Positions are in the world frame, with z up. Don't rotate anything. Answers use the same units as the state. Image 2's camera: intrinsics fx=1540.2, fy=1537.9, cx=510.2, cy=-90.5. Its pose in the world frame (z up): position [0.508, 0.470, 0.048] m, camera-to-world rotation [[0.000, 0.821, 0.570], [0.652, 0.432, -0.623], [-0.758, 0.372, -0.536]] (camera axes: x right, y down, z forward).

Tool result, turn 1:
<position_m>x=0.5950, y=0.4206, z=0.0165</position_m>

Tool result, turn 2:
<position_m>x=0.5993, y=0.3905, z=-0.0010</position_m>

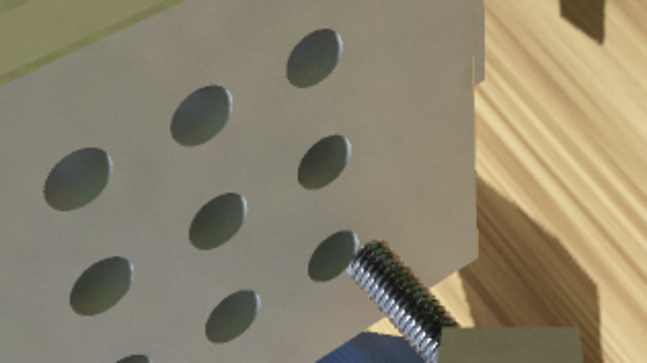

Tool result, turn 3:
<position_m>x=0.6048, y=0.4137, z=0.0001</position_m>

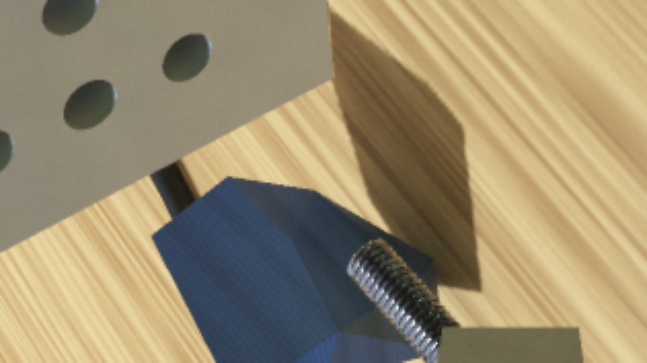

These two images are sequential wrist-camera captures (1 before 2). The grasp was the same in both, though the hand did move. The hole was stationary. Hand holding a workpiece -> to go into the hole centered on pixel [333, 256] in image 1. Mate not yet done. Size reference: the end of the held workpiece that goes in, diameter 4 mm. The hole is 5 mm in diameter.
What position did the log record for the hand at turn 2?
x=0.5993, y=0.3905, z=-0.0010

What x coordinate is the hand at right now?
0.6048
